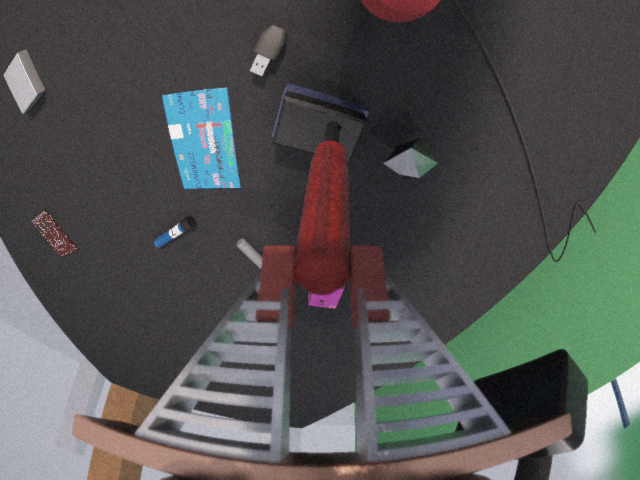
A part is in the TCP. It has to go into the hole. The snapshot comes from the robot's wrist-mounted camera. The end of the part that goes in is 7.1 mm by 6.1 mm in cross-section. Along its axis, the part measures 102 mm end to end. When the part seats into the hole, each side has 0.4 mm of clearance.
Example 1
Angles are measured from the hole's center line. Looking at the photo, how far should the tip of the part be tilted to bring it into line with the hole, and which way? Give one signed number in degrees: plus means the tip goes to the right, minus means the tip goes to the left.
-2°
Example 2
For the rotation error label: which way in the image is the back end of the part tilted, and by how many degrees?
Left, 2°
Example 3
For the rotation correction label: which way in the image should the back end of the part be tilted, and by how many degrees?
Right, 2°
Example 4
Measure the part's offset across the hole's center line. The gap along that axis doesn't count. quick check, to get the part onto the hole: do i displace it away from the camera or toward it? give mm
away from the camera, 5 mm
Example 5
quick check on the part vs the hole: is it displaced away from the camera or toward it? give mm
toward the camera, 5 mm
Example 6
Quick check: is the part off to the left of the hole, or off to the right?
It's off to the left.
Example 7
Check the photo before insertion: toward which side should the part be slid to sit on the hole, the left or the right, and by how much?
The right, 1 mm
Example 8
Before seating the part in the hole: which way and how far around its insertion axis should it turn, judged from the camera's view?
clockwise 17°
